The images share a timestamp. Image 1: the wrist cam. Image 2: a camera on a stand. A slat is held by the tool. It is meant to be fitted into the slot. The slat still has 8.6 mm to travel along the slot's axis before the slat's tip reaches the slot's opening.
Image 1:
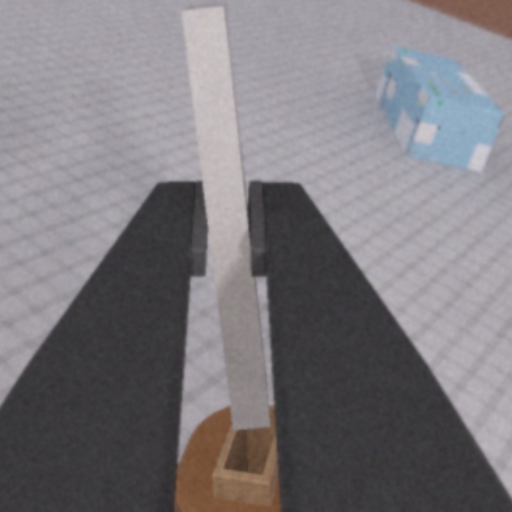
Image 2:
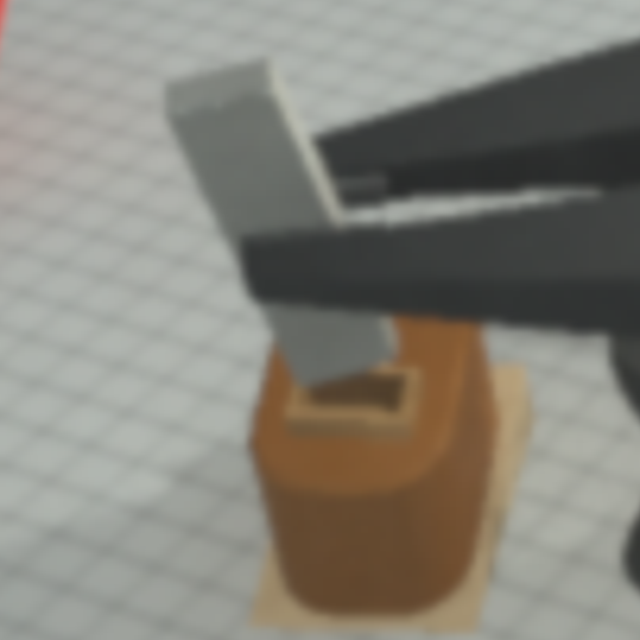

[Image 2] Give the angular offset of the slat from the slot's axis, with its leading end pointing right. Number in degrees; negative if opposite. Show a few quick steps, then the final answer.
Leading end at [347, 358]
50 mm back along its center line: [263, 181]
If it were straight, that would be at [303, 156]
The difference has a component of 44.5 px left
At about 6.64 px/mm, that's 44.5 / 6.64 = 6.7 mm
Its rear end leans asin(6.7 / 50) = 8° that way, so its leading end points right
So: 8
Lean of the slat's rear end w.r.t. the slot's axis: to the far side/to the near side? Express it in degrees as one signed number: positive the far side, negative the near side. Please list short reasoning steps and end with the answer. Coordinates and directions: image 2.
If it were straight, the slat would be seen about 39° from end-on
It's seen about 37° from end-on
Its rear end leans 39 - 37 = 2° to the near side, so its leading end points to the far side
So: -2
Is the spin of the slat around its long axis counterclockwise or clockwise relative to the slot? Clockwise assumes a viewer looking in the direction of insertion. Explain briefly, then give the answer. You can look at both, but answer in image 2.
Across its leading end, its midline runs from [297, 371] to [396, 345]
Matched to the slot, that would run from [298, 360] to [395, 356]
So it's rolled about 14° counterclockwise
So: counterclockwise
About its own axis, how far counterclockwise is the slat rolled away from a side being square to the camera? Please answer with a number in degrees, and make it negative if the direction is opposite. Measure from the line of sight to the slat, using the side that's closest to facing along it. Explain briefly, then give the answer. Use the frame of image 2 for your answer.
Across its leading end, its midline runs from [297, 371] to [396, 345]
Square to the camera, that would run from [300, 383] to [392, 333]
So it's rolled about 17° clockwise
So: -17
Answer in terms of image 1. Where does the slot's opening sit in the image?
[253, 438]
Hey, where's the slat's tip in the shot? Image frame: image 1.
[251, 403]
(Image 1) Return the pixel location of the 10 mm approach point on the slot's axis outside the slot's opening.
[251, 396]
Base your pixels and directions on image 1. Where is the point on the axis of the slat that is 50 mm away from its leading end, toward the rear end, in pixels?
[221, 148]
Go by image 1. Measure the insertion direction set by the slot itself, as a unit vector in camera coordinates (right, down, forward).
[0.04, 0.94, 0.34]
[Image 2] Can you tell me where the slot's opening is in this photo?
[352, 390]
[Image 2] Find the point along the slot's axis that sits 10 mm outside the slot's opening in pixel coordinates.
[343, 352]
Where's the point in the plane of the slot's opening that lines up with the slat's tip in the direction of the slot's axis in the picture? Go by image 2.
[354, 390]
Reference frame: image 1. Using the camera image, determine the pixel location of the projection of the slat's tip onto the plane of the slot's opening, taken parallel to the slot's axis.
[252, 439]
